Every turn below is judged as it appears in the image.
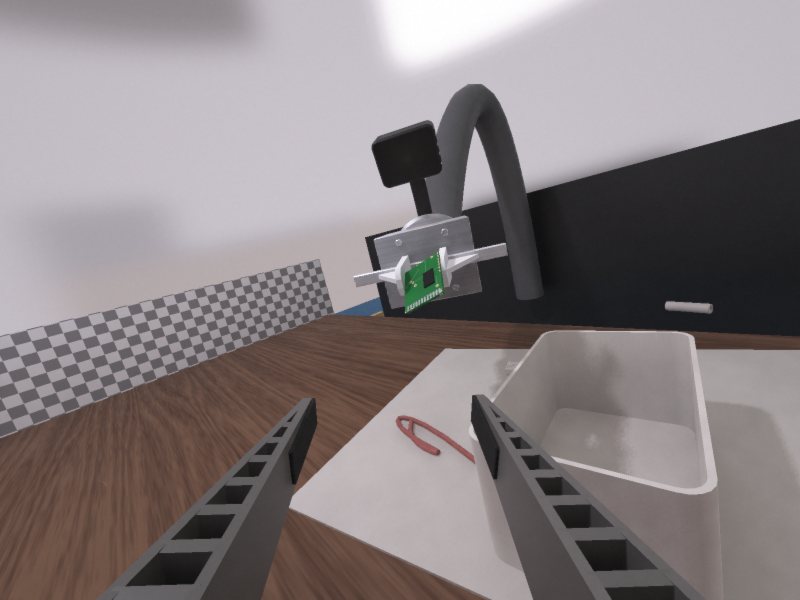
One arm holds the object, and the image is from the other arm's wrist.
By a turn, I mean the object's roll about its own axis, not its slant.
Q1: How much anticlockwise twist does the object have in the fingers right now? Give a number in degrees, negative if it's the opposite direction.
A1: 26
